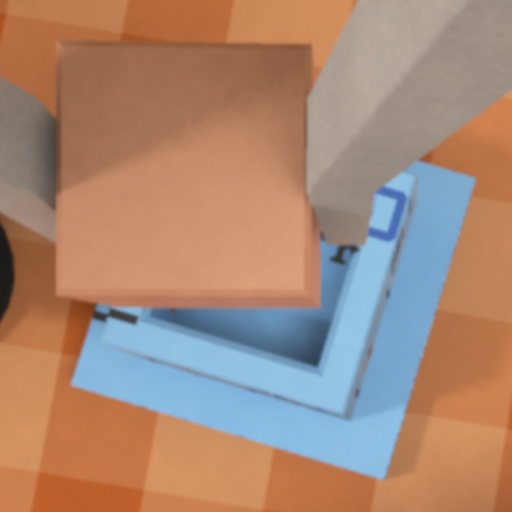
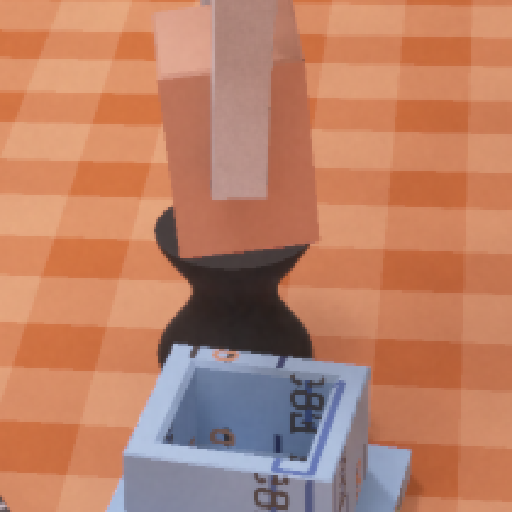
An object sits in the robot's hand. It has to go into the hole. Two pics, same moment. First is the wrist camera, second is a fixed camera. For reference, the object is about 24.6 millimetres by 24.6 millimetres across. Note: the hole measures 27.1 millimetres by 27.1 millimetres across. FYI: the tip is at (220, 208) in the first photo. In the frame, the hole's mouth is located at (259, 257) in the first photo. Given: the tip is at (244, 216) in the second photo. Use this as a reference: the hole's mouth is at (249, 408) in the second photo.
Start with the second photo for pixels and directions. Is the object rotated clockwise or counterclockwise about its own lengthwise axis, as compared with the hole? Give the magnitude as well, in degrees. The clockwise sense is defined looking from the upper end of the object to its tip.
17 deg counterclockwise
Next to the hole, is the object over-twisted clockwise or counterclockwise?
counterclockwise
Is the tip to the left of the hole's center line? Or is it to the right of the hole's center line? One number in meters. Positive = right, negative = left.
0.000
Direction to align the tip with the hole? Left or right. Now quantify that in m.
0.000 m
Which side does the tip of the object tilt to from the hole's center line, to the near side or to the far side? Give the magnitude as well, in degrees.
3 deg to the far side
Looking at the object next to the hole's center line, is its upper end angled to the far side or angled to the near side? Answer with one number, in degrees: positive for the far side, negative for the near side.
-3
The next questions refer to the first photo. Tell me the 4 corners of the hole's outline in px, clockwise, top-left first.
(201, 148), (369, 199), (317, 367), (147, 315)
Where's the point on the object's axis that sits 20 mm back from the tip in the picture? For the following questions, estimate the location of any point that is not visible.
(202, 189)
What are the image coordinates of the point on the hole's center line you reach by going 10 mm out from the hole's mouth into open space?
(251, 246)
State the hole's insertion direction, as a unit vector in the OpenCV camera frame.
[-0.01, 0.08, 1.00]
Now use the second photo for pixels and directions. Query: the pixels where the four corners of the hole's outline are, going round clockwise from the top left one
(196, 362), (333, 378), (305, 458), (161, 439)
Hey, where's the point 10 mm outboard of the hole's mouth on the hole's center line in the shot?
(248, 364)
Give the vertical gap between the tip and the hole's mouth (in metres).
0.042
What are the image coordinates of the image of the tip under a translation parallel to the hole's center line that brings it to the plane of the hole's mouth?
(246, 408)
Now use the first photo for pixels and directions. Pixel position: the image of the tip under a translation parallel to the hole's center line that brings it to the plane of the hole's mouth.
(258, 260)
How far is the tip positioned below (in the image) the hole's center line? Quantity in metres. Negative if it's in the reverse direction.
0.000
